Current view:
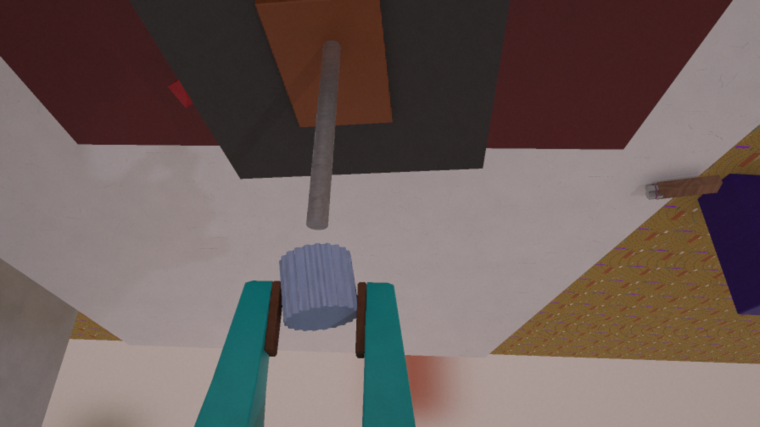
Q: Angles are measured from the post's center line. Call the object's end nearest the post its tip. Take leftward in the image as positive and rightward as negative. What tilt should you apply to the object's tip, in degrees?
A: -10°
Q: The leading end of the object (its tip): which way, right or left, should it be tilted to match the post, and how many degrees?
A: Right, 10°
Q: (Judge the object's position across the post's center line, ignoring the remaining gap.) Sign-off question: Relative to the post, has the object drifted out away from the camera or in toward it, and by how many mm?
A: Out away from the camera, 1 mm
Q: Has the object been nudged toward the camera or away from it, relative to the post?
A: Away from it
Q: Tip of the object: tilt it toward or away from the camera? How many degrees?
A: Toward, 2°
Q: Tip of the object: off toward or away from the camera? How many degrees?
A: Away, 2°
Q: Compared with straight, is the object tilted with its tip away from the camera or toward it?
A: It's tilted with its tip away from the camera.
